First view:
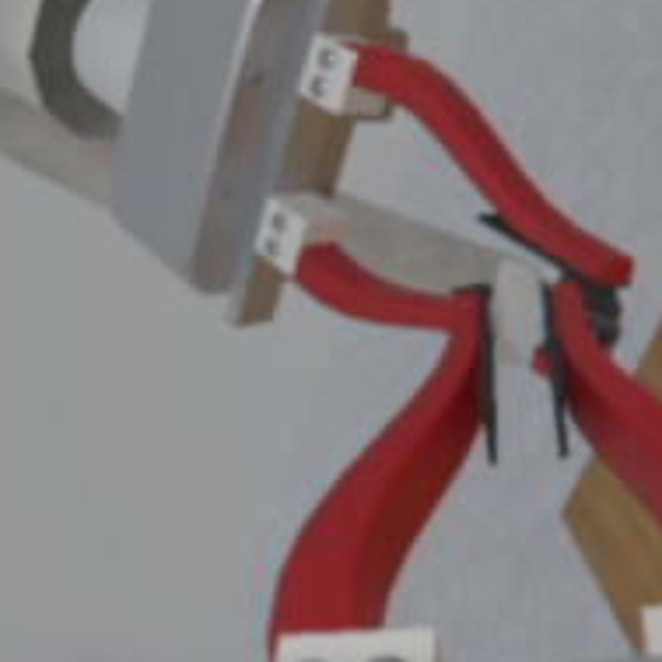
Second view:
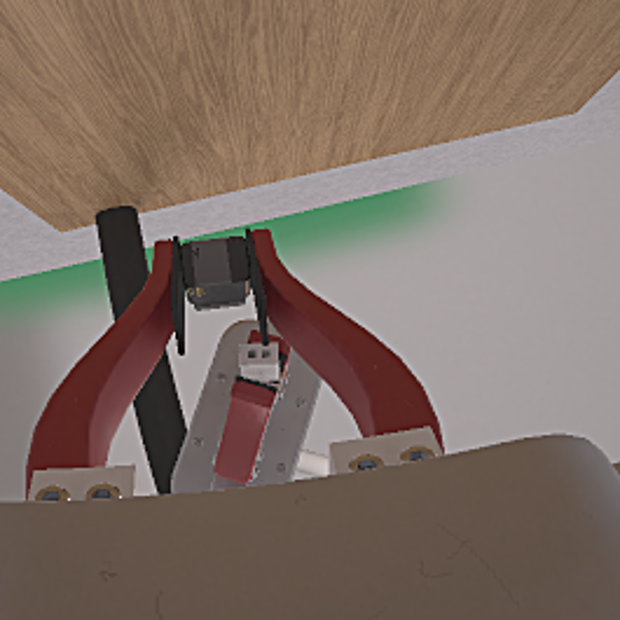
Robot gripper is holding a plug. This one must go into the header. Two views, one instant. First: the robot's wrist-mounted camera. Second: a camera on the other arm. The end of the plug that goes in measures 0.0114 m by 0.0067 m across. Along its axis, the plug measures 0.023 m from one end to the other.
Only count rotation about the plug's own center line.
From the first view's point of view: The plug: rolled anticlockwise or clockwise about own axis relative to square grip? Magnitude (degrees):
clockwise, 19°
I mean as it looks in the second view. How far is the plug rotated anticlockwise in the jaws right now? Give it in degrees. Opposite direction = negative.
19
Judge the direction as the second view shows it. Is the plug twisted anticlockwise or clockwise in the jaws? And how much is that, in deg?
anticlockwise, 19°
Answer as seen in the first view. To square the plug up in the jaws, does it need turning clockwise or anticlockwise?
anticlockwise
